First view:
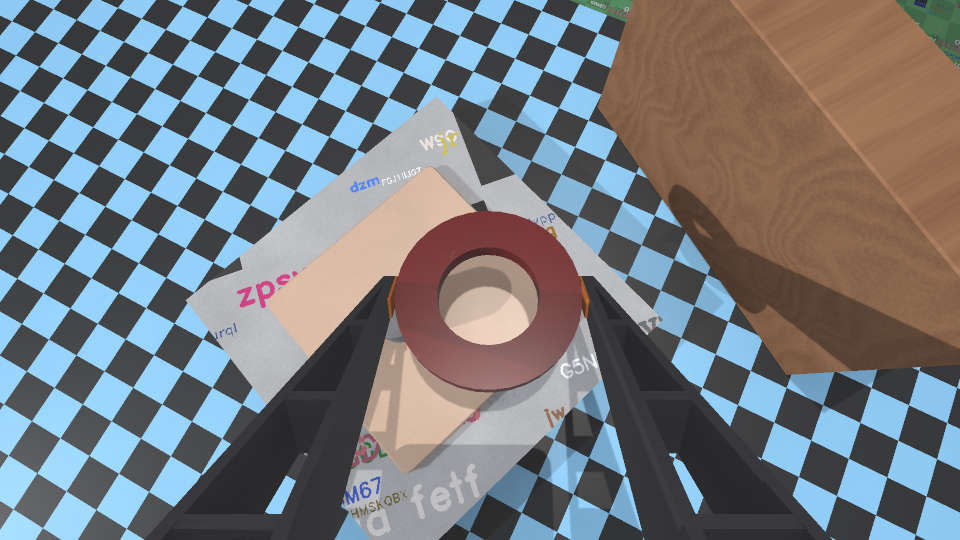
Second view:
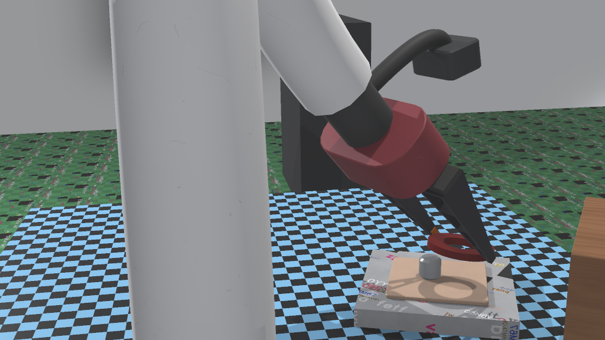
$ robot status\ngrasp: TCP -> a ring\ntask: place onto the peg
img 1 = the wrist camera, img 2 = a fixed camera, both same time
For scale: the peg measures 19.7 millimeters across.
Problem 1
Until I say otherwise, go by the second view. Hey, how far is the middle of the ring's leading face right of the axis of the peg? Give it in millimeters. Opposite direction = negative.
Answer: 25.3
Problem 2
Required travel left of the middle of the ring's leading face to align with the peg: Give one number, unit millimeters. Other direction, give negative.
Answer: 25.3
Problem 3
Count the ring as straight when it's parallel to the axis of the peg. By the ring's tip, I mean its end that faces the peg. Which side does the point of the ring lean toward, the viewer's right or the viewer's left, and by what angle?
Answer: The viewer's left, 6°
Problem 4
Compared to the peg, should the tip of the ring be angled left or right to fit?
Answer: Right.
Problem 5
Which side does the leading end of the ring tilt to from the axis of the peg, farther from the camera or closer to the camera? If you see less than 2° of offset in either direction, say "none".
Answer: closer
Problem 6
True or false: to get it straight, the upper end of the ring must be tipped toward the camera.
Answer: True
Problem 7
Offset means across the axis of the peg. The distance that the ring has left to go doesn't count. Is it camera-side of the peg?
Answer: Yes.
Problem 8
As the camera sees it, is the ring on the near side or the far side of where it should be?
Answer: the near side
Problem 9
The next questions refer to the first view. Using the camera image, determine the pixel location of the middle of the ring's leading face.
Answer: (488, 300)
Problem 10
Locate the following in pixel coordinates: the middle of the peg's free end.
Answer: (390, 309)
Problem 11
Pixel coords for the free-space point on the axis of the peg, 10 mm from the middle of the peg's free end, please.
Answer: (384, 304)
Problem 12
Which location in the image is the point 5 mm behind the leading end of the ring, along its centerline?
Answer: (488, 295)
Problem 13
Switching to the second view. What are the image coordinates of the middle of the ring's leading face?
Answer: (459, 250)
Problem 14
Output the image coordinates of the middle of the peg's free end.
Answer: (430, 257)
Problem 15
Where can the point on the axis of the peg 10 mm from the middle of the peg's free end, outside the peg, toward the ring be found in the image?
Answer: (430, 246)
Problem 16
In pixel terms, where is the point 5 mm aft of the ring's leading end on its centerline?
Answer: (460, 244)
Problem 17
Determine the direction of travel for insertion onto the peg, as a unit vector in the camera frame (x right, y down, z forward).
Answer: [0.02, 0.96, 0.27]
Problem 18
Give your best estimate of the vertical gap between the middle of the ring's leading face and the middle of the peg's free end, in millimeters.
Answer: 17.9
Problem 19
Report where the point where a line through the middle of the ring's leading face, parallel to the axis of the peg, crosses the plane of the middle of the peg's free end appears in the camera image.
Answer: (459, 269)
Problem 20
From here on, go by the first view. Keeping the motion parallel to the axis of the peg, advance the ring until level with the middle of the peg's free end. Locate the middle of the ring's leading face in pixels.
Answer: (489, 309)
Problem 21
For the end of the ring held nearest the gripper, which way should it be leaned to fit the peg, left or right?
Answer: left
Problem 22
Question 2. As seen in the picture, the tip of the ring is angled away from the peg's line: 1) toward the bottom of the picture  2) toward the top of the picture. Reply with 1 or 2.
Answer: 1
